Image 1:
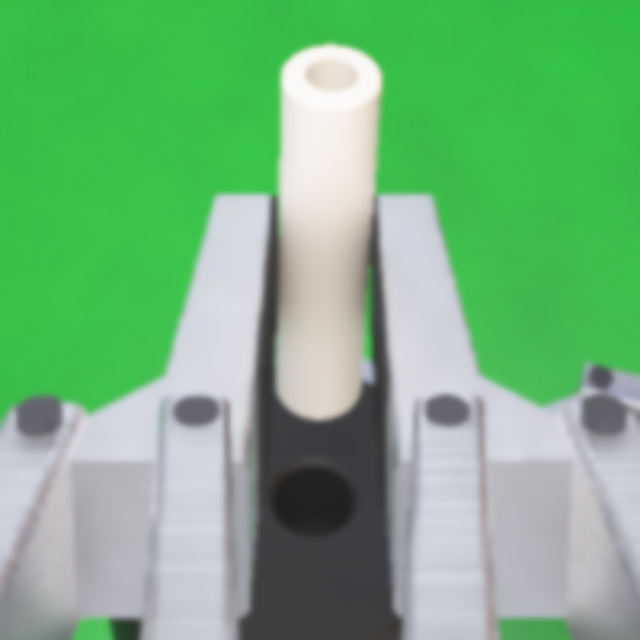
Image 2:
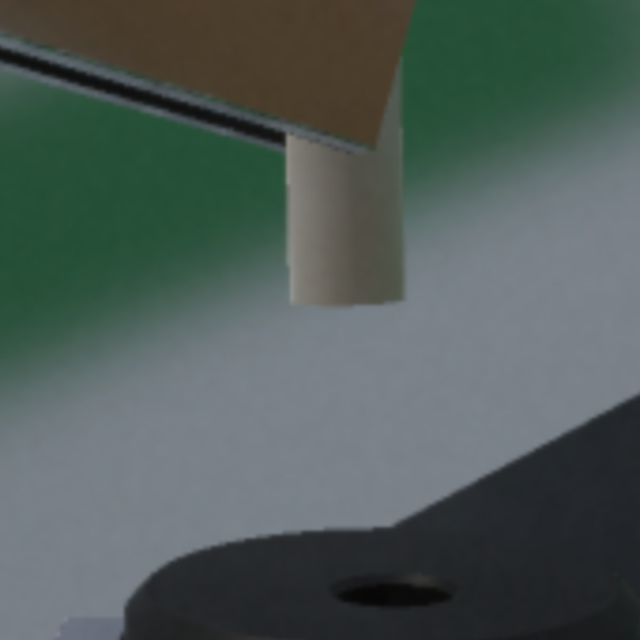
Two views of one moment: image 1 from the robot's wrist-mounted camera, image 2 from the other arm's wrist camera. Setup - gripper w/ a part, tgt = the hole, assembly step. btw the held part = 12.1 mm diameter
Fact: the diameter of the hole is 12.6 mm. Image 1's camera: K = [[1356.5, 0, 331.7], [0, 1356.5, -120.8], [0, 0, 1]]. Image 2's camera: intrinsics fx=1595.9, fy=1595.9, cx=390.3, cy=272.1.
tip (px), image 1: (318, 383)
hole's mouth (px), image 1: (313, 495)
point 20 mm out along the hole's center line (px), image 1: (315, 407)
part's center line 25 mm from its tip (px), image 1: (324, 255)
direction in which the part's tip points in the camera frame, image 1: [-0.03, 0.87, 0.50]
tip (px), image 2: (347, 300)
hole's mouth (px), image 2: (394, 589)
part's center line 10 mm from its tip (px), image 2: (345, 205)
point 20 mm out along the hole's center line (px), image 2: (394, 404)
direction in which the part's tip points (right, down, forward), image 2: [0.02, 1.00, 0.08]
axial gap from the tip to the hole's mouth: 31 mm
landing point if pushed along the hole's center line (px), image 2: (347, 593)
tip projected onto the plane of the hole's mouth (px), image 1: (315, 525)

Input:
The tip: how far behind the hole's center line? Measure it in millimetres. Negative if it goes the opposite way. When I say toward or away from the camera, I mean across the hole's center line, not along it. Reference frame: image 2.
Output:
-2

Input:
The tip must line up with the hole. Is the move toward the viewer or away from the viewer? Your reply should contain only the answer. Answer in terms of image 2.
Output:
away

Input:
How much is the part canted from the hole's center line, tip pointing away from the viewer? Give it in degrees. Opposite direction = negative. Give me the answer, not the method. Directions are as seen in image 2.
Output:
+1

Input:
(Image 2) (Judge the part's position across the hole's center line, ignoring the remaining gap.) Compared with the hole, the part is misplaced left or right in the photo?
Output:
Left

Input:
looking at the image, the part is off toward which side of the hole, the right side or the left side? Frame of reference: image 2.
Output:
the left side

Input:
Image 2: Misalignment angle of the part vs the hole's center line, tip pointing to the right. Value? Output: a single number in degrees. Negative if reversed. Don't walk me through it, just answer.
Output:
+1

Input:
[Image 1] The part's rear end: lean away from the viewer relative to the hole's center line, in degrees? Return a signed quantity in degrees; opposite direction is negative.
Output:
-1
